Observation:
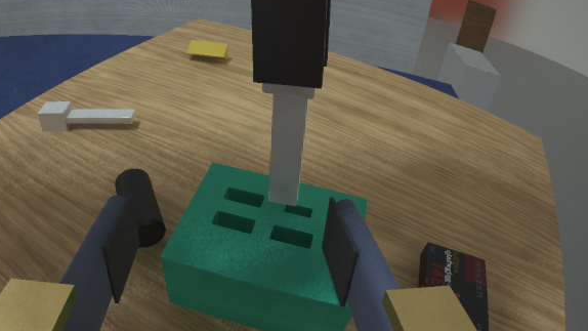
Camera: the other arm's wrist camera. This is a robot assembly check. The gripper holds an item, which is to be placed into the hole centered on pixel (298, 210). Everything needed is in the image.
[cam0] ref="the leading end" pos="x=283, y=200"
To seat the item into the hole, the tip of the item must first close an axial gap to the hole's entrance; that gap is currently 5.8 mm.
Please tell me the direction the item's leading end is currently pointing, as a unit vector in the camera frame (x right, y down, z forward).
[0.02, 0.75, 0.67]
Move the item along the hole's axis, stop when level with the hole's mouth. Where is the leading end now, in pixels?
x=281, y=209
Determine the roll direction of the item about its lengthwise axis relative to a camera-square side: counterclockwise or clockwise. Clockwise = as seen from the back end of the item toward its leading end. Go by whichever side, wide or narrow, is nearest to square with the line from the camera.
Clockwise
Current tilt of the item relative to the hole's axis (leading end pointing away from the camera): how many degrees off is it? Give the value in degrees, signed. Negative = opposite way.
-2
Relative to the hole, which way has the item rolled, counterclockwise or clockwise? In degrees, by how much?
1 degree counterclockwise
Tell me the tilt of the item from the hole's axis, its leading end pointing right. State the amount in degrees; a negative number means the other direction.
+4
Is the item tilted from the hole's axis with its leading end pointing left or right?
Right
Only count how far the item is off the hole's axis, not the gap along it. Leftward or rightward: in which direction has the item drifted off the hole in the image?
Leftward
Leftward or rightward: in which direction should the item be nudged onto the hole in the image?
Rightward
